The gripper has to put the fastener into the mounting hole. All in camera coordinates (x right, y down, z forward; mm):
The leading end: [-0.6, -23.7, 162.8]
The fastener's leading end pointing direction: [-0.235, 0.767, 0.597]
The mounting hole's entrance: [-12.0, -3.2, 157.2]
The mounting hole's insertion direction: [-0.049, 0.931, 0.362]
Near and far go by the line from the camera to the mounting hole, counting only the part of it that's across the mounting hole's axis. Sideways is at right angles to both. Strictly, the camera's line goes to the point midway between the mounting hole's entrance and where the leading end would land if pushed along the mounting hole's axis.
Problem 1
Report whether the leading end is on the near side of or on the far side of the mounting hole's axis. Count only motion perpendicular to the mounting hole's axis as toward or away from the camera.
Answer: far side
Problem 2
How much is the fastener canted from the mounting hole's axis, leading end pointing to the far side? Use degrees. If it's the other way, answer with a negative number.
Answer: 17
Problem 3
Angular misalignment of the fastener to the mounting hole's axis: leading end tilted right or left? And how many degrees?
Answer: left, 10°
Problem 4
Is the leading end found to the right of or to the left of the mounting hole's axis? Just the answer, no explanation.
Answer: right
